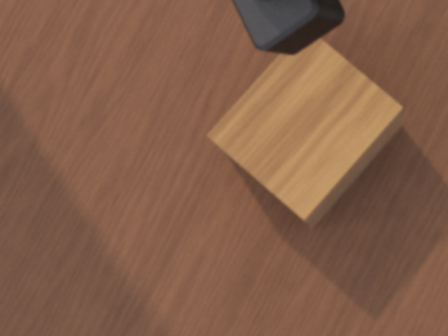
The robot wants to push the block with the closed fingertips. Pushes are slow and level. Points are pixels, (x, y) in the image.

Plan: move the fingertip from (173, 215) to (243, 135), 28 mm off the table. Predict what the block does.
It slides, and turns clockwise by about 15° (seen from above).
